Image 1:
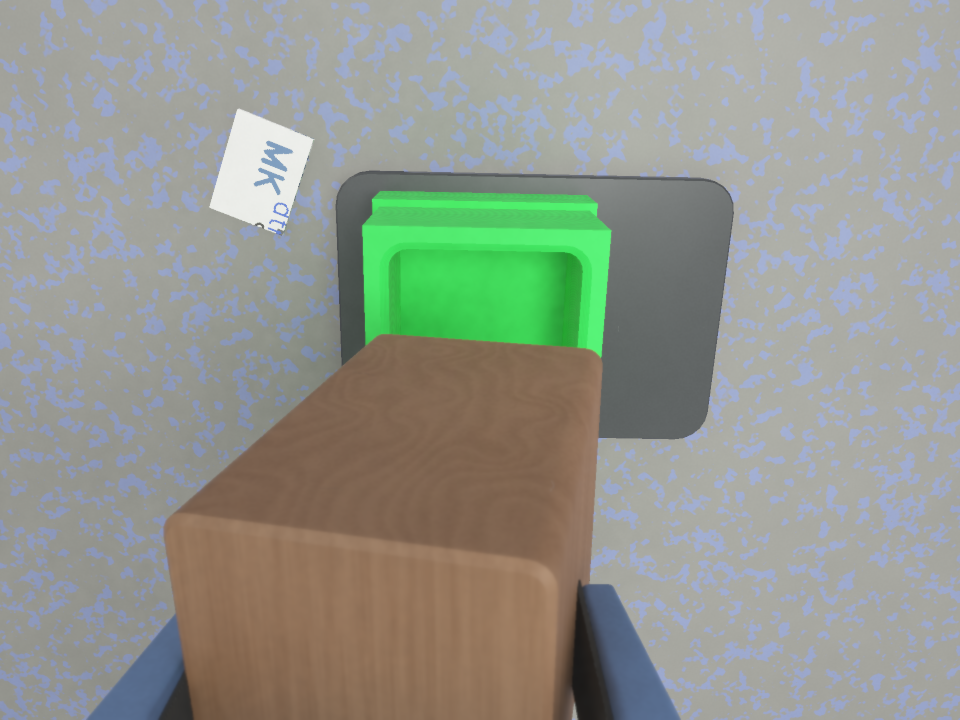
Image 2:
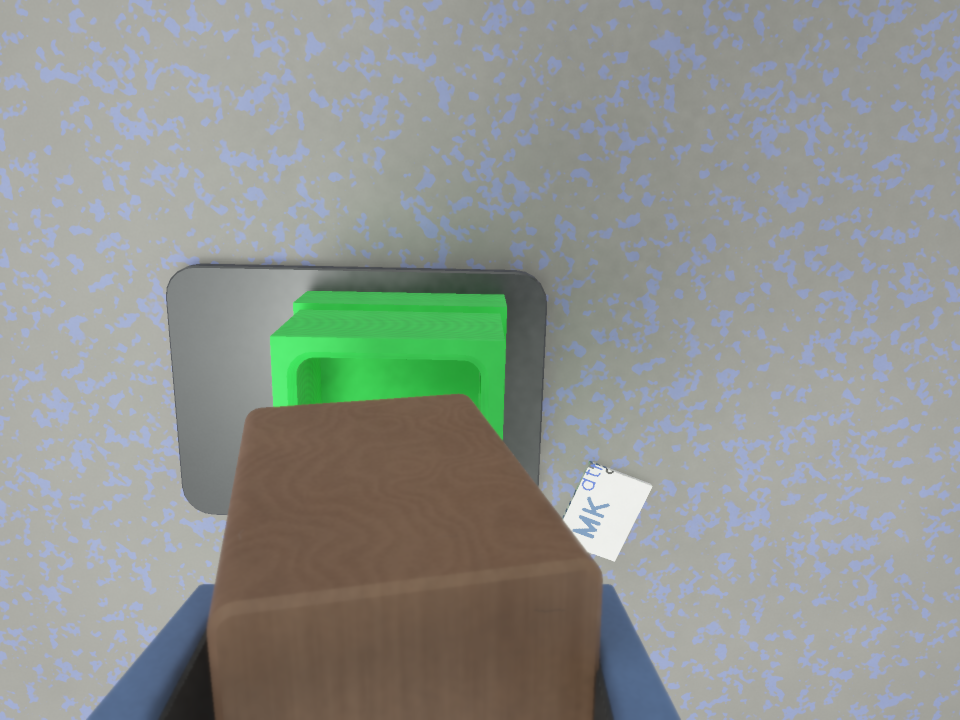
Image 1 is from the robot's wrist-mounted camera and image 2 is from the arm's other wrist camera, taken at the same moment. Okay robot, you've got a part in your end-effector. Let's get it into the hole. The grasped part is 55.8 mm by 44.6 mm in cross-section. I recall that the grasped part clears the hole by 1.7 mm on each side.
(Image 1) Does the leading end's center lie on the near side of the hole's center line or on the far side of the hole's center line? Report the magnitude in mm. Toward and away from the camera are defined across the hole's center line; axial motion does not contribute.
Far side, 6 mm
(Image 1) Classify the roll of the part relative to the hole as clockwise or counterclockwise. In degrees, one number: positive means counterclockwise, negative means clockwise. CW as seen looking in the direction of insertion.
1
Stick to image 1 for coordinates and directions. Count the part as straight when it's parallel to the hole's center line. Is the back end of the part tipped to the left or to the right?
left
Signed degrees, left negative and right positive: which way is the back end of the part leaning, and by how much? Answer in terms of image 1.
-13°
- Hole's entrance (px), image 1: (483, 367)
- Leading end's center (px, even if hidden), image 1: (483, 471)
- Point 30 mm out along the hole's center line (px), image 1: (485, 414)
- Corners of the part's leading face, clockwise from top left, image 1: (376, 336), (598, 352), (583, 599), (387, 571)
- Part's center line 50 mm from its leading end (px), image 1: (406, 640)
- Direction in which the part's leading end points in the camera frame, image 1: [0.23, -0.32, 0.92]
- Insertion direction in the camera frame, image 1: [0.00, -0.32, 0.95]
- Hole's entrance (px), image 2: (388, 468)
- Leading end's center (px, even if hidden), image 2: (367, 528)
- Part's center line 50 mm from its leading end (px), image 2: (400, 690)
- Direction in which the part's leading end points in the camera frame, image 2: [-0.23, -0.24, 0.94]
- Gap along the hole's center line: 45 mm
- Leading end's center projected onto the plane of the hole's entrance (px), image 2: (390, 446)
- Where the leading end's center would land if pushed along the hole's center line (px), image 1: (481, 389)
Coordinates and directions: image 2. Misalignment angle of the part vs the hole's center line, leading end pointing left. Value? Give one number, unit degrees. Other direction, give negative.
12
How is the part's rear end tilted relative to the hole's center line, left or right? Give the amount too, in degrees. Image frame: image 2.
Right, 12 degrees
